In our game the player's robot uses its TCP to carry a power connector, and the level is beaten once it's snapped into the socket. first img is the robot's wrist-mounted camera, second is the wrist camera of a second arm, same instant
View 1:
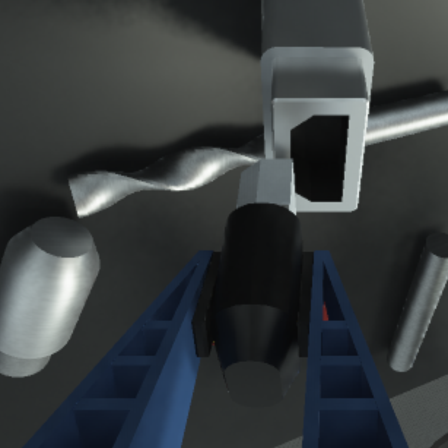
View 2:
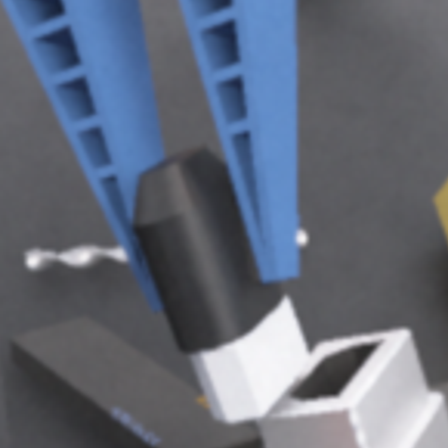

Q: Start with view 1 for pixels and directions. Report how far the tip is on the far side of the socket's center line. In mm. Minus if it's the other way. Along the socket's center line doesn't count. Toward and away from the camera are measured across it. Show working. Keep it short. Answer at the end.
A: View 1: tip at x=270, y=199, socket at x=318, y=161
View 2: tip at x=260, y=394, socket at x=334, y=371
Let g be the gap along the axis, d the offset away from view 1's camera, and s the offset to the right in view 1
s ≈ -8.8 mm
In view 1 it looks 6.6 mm out along the axis: 0.69 g + 0.73 d + 0.04 s = 6.6
In view 2 it looks 0.2 mm out along the axis: 0.95 g - 0.29 d - 0.15 s = 0.2
Solving: g = 1.3 mm, d = 8.3 mm
Answer: 8.3
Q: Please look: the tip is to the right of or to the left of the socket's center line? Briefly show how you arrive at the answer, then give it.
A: Tip at x=270, y=199, socket at x=318, y=161
Gap along the axis ≈ 1.4 mm
Pushed straight in, it lands at x=270, y=194
Its miss has a component of 47.8 px left
Scale that way ≈ 5.44 px/mm
Offset = 47.8 / 5.44 = 8.8 mm
Answer: Left
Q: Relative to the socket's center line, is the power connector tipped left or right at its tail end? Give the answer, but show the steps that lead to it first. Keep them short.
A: Tip at x=270, y=199
30 mm back along its center line: x=258, y=342
If it were straight, that would be at x=266, y=344
The difference has a component of 8.4 px left
At about 6.65 px/mm, that's 8.4 / 6.65 = 1.3 mm
Its tail end leans asin(1.3 / 30) = 2° that way, so its tip points right
Answer: Left
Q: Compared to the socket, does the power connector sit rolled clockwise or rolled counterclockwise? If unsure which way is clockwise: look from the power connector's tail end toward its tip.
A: Counterclockwise
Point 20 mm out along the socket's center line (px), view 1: x=322, y=250
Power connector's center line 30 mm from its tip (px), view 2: x=190, y=205
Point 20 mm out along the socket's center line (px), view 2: x=294, y=248
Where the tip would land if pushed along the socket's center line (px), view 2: x=263, y=402
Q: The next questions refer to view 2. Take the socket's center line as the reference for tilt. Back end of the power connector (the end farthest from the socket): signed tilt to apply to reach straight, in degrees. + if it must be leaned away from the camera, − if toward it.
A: -2°
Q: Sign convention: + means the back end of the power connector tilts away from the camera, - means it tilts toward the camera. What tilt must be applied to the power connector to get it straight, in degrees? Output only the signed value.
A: -2
